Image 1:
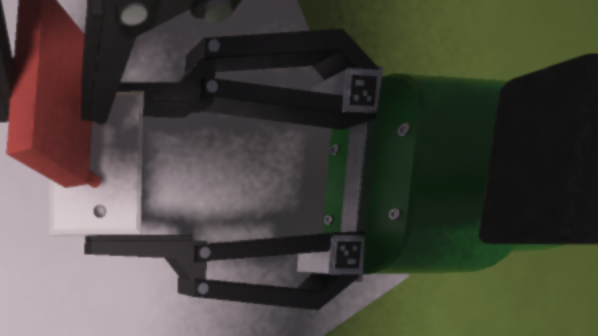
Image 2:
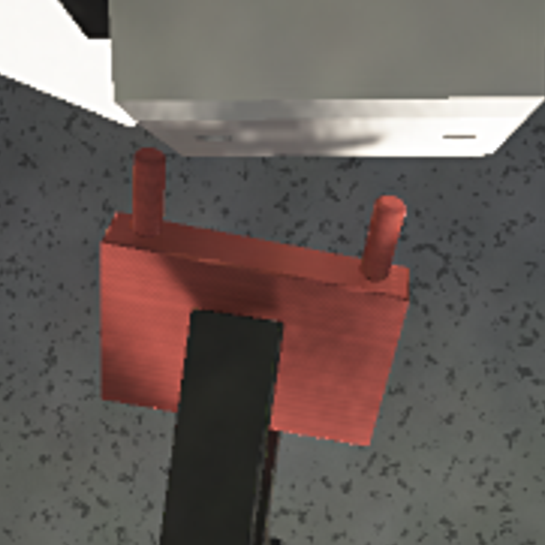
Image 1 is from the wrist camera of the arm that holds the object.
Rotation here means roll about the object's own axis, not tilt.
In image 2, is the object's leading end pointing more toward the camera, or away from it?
toward
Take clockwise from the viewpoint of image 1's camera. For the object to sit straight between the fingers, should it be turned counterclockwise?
yes
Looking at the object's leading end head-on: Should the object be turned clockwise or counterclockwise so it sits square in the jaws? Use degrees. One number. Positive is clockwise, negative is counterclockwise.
+5
